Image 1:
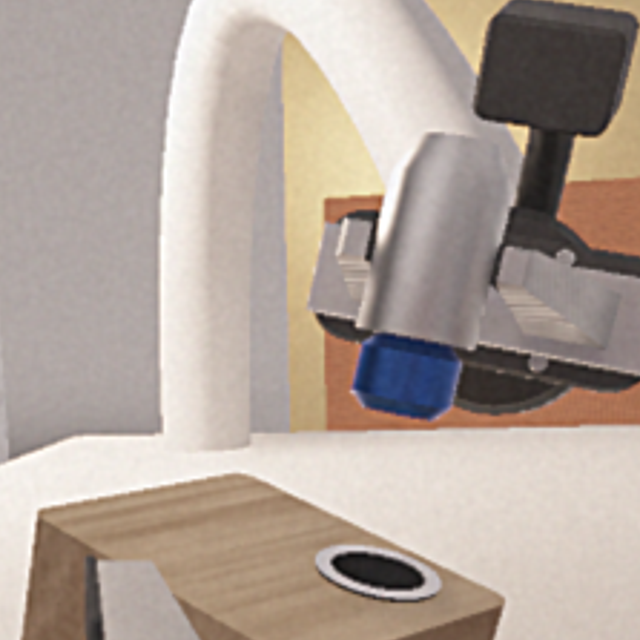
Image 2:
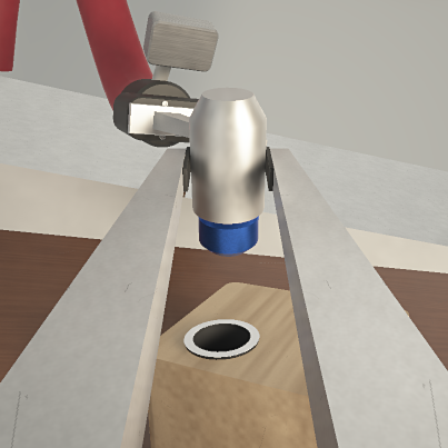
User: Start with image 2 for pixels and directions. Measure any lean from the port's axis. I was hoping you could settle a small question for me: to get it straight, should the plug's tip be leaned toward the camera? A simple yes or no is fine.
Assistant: Yes

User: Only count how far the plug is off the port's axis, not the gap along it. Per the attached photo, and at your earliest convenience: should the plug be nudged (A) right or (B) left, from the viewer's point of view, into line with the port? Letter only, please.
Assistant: B
